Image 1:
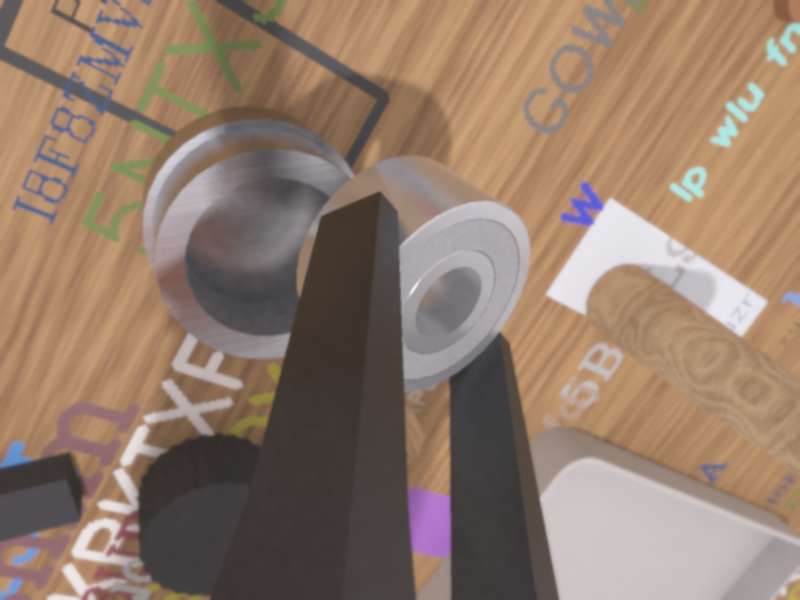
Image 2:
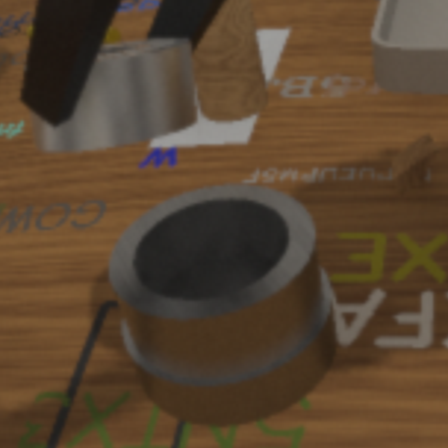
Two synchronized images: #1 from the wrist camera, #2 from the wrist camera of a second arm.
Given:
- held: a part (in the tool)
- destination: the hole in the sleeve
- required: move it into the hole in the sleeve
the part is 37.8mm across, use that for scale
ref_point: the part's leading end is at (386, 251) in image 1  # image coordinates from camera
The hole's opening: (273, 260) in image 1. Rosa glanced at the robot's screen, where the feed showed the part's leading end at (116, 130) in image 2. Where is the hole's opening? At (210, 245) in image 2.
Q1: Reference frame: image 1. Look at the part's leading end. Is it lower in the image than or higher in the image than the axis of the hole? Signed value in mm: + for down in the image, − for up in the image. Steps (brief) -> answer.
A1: Leading end at (386, 251), hole at (273, 260)
Gap along the axis ≈ 29.3 mm
Pushed straight in, it lands at (344, 202)
Its miss has a component of 49.4 px up in the image
Scale that way ≈ 4.21 px/mm
Offset = 49.4 / 4.21 = 11.7 mm
So: -11.7
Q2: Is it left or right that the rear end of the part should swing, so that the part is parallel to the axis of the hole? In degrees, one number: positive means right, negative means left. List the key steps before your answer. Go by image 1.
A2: Leading end at (386, 251)
10 mm back along its center line: (418, 277)
If it were straight, that would be at (404, 272)
The difference has a component of 15.6 px right
At about 5.39 px/mm, that's 15.6 / 5.39 = 2.9 mm
Its rear end leans asin(2.9 / 10) = 17° that way, so its leading end points left
So: -17
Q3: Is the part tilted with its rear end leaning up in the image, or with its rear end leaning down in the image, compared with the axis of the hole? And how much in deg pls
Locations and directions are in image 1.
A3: 10° down
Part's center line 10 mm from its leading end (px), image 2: (110, 88)
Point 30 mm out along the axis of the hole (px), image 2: (185, 140)
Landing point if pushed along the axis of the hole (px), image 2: (144, 228)
